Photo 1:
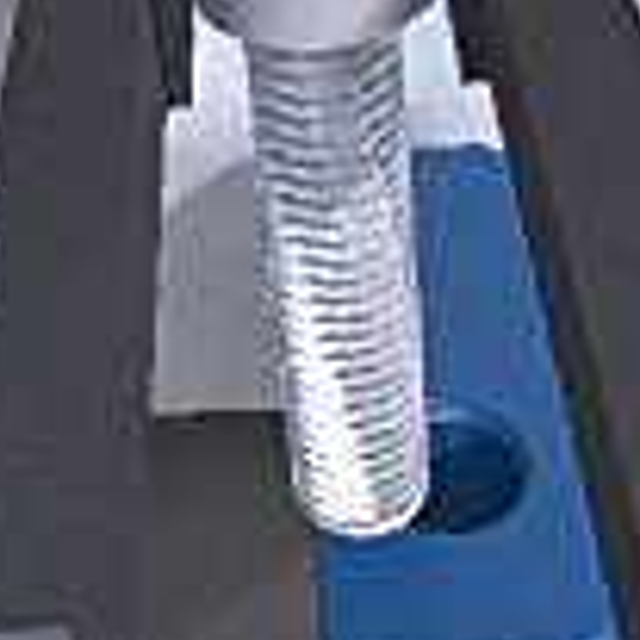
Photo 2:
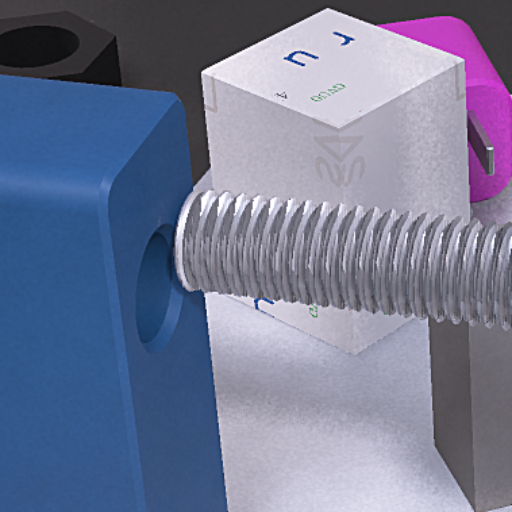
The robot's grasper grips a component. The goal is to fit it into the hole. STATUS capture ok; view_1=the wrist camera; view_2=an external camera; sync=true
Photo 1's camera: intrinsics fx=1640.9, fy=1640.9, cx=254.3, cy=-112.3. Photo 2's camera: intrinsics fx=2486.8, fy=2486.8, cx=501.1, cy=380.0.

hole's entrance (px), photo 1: [450, 466]
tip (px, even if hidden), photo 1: [361, 483]
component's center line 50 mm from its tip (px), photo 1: [331, 146]
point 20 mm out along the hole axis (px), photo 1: [444, 343]
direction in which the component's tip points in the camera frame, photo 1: [0.09, 0.87, 0.49]
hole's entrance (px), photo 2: [160, 288]
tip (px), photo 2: [191, 238]
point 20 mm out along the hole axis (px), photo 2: [289, 304]
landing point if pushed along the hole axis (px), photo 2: [184, 238]
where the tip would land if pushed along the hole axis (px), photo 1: [361, 490]

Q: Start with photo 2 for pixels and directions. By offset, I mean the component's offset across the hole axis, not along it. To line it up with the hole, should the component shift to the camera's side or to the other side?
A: the camera's side

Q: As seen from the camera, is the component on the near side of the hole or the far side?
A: far

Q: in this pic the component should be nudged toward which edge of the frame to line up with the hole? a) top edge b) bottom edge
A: b

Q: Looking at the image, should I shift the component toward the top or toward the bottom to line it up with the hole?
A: Shift it toward the bottom of the image.

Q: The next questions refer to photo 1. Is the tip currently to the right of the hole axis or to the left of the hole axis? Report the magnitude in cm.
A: left, 1.1 cm

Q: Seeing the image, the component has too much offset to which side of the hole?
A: The left
